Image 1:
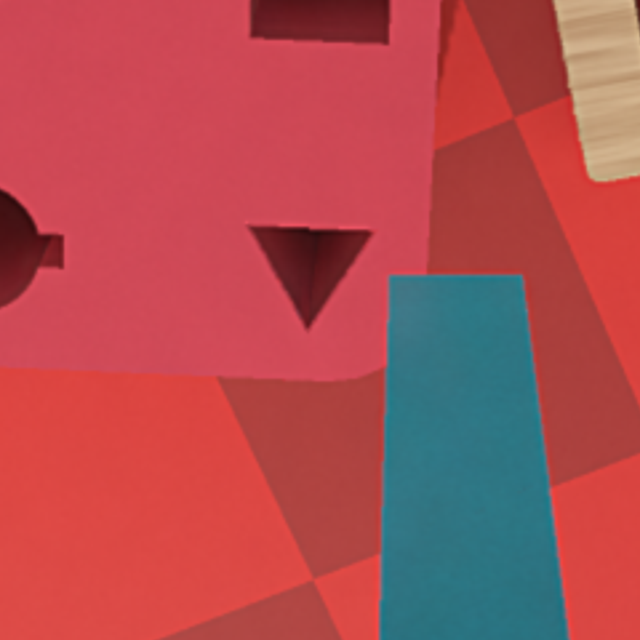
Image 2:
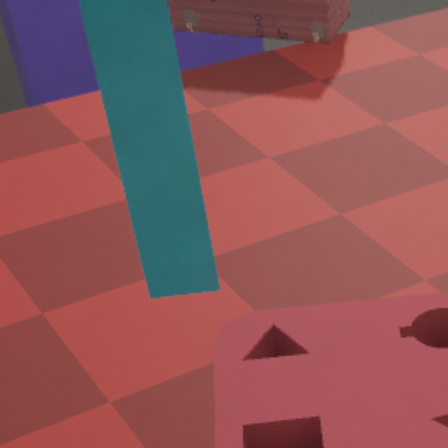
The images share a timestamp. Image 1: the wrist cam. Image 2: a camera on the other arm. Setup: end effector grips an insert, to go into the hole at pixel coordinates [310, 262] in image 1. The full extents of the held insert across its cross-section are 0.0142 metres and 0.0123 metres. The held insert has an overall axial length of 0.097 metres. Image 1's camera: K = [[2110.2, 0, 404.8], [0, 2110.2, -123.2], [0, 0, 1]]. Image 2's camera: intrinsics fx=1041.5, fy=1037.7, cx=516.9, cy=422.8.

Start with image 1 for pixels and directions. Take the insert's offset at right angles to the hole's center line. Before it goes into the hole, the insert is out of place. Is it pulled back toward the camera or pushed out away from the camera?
Pulled back
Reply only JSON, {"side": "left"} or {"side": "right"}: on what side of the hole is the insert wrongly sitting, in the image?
{"side": "right"}
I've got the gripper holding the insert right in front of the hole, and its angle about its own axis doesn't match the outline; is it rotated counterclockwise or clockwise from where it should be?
It's rotated 2.5° counterclockwise from where it should be.
